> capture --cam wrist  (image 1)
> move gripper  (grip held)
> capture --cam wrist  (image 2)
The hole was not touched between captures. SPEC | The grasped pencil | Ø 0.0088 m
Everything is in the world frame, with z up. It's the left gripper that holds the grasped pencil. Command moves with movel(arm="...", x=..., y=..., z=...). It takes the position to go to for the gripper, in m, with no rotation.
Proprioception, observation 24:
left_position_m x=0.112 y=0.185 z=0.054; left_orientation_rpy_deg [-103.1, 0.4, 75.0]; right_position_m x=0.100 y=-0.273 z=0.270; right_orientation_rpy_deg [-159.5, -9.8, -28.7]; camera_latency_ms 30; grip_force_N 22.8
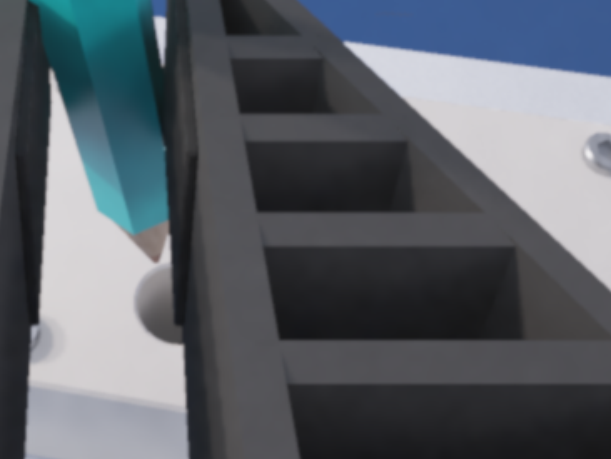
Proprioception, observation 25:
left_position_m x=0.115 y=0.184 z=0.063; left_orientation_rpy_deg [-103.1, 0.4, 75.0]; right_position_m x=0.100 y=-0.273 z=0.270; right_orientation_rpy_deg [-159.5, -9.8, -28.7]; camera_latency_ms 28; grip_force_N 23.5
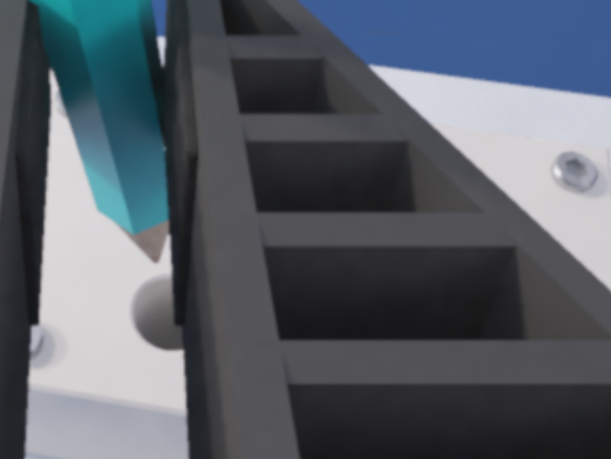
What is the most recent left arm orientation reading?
[-103.1, 0.4, 75.0]
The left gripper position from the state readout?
x=0.115 y=0.184 z=0.063
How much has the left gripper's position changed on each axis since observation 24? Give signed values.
x=0.003 y=-0.001 z=0.009
